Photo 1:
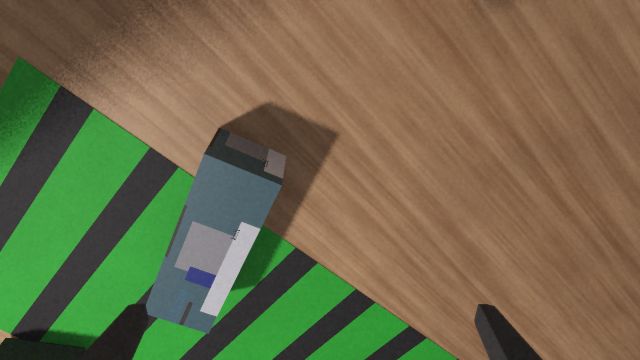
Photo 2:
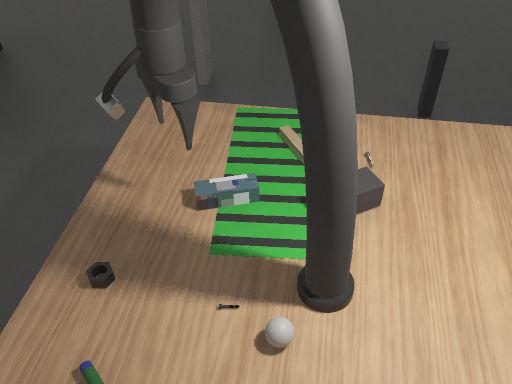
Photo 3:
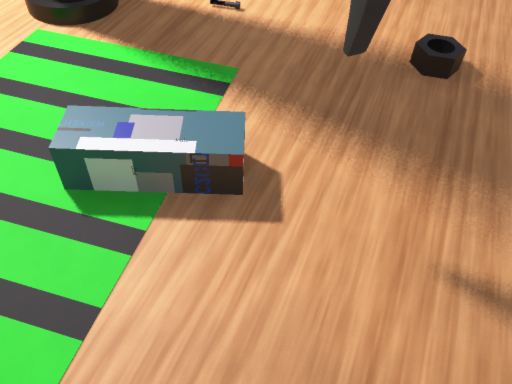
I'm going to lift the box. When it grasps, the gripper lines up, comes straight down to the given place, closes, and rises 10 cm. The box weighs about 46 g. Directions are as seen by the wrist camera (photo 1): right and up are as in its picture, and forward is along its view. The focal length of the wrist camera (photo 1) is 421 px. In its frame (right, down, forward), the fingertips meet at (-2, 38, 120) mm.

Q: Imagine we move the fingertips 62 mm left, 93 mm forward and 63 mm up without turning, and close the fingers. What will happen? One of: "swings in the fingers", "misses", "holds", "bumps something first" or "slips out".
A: misses

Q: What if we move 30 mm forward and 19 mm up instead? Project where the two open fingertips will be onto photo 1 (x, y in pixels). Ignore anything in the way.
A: (182, 232) and (444, 233)
